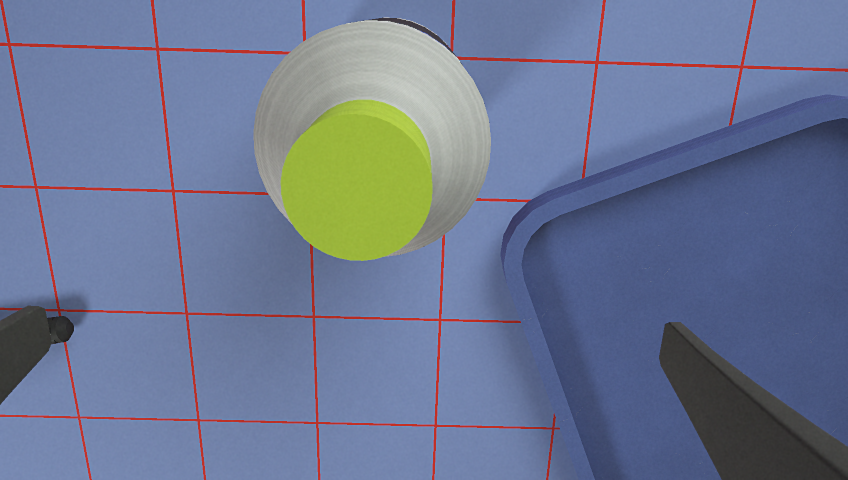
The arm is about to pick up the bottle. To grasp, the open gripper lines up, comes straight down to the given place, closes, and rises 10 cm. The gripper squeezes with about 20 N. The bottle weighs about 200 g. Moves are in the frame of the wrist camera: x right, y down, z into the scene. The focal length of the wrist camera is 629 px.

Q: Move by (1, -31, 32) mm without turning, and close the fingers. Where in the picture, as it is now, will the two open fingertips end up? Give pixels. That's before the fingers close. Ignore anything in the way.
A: (135, 171) and (612, 184)

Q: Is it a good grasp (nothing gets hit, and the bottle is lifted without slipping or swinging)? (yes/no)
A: yes
